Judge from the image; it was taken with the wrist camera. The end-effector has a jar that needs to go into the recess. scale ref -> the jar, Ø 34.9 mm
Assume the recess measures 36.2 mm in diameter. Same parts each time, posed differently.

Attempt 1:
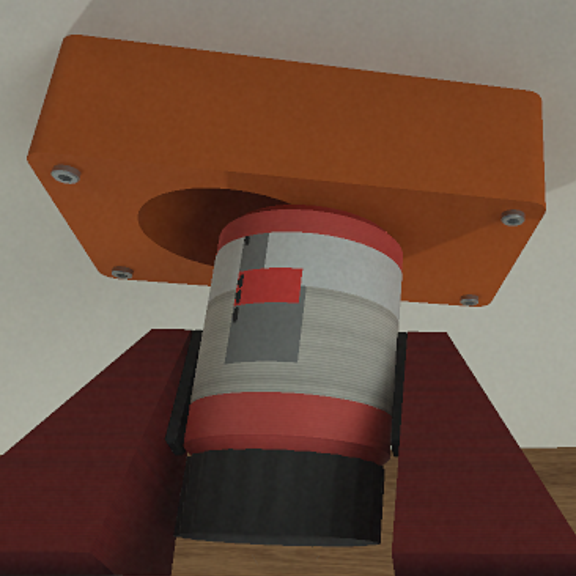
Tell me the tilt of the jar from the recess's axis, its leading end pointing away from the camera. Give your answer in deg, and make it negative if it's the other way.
-1

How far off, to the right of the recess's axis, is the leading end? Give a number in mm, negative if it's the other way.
14.5
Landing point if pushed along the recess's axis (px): (314, 240)

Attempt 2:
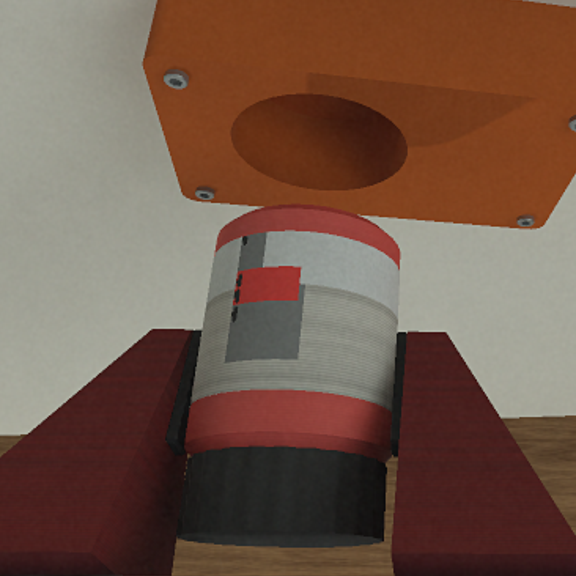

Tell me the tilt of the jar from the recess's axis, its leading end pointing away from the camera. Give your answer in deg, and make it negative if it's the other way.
0

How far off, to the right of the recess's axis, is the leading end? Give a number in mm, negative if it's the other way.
0.0

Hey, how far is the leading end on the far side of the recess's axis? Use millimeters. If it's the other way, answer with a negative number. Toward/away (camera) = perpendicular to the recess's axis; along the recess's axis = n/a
0.0
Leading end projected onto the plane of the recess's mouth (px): (320, 147)
